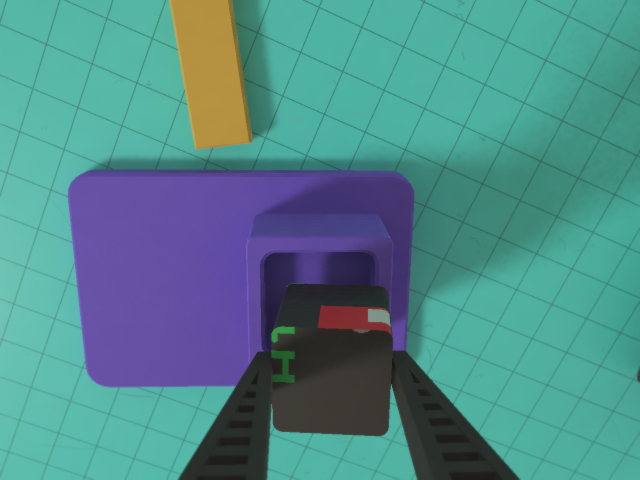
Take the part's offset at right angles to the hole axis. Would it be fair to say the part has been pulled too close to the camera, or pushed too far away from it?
pushed

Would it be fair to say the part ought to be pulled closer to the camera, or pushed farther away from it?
pulled

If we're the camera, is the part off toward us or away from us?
away from us

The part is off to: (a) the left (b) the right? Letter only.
b

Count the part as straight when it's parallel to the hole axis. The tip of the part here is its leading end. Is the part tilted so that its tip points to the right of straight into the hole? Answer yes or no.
yes
